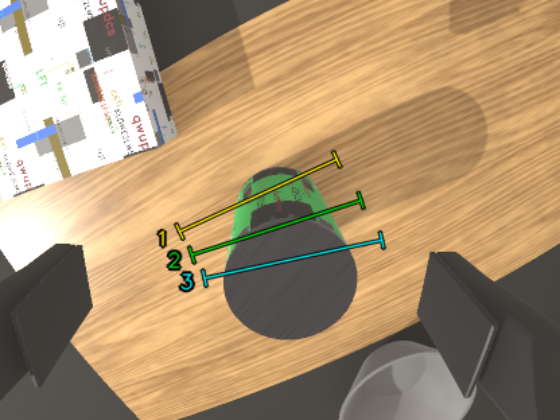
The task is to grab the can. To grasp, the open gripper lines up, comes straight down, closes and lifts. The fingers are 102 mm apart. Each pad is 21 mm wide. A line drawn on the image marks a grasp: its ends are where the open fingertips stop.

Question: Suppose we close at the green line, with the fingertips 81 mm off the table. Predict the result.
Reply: It's held firmly, and lifts cleanly.
